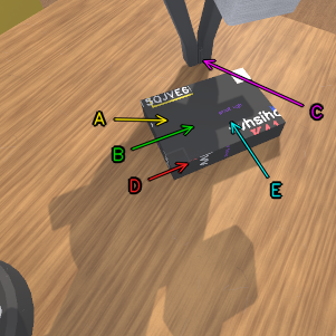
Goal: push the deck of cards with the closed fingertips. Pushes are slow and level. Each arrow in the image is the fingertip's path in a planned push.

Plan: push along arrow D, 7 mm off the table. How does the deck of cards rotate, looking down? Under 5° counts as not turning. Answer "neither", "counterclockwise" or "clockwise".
counterclockwise
